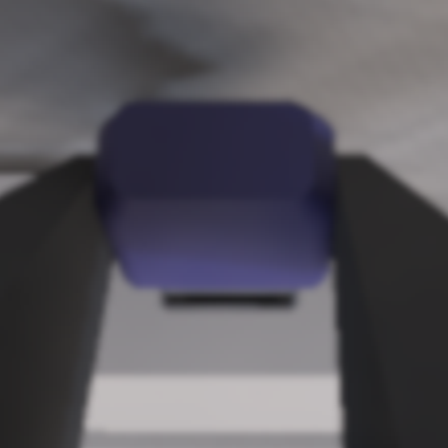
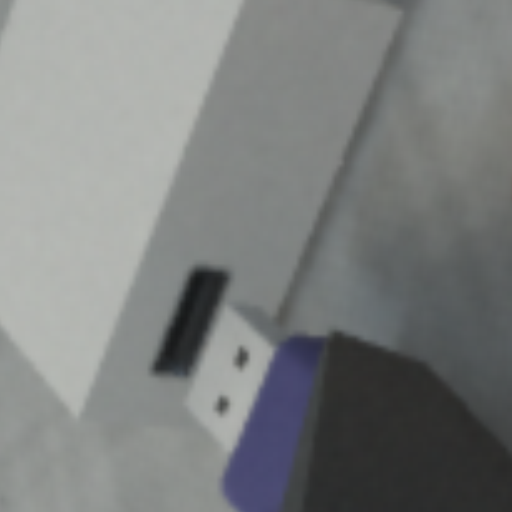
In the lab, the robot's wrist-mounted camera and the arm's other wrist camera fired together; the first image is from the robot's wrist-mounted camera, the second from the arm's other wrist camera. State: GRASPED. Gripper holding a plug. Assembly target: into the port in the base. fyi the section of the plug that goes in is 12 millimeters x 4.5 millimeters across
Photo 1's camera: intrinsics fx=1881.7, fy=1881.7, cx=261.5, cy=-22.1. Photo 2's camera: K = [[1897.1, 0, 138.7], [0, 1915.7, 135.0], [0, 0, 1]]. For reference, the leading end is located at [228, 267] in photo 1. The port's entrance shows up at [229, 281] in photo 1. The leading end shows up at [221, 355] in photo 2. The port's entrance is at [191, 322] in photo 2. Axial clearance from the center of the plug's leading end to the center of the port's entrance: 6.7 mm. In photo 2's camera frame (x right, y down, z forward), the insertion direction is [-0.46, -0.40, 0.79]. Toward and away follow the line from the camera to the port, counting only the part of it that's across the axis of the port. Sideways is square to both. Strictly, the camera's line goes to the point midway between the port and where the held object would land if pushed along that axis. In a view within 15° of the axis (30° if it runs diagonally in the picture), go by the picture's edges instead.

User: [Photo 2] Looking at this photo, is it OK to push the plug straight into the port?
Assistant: Yes. It's lined up and straight, so guide it straight in.
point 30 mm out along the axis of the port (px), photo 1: [220, 207]
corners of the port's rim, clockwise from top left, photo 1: [165, 255], [293, 256], [294, 306], [164, 306]
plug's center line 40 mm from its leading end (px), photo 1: [213, 153]
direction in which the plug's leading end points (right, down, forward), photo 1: [0.01, 0.35, 0.94]
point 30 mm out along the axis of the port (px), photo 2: [347, 480]
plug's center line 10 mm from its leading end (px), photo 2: [272, 406]
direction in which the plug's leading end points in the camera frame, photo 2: [-0.46, -0.40, 0.79]
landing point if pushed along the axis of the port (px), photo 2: [190, 323]
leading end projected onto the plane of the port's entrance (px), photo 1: [230, 281]
